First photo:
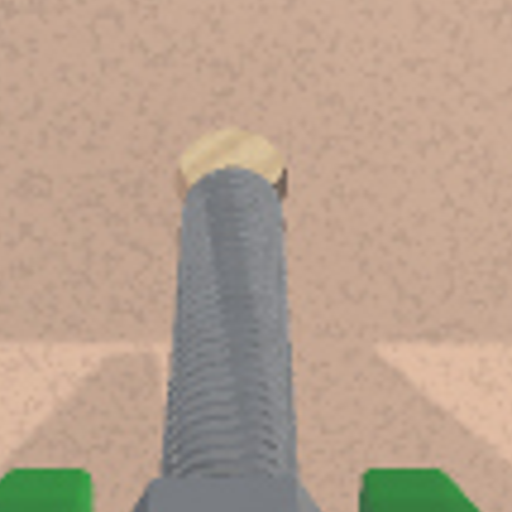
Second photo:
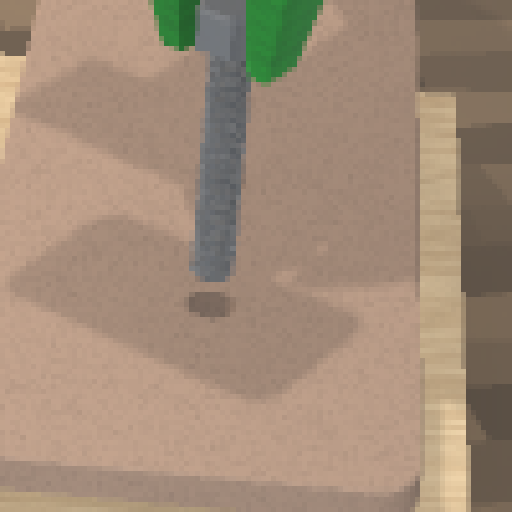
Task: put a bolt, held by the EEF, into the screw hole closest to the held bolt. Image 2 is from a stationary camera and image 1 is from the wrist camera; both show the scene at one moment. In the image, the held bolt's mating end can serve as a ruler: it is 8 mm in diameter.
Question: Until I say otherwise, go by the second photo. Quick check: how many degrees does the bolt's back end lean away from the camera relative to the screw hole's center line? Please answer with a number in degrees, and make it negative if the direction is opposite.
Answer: 0
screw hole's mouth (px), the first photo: [231, 182]
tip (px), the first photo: [232, 212]
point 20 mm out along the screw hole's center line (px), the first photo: [230, 294]
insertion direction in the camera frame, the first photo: [0.00, -0.46, 0.89]
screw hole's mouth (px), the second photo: [211, 304]
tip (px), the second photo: [211, 271]
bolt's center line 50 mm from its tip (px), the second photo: [233, 23]
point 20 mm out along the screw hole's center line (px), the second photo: [219, 208]
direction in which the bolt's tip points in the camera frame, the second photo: [-0.08, 0.92, 0.38]
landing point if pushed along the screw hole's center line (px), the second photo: [208, 305]
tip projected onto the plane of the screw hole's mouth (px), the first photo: [233, 176]
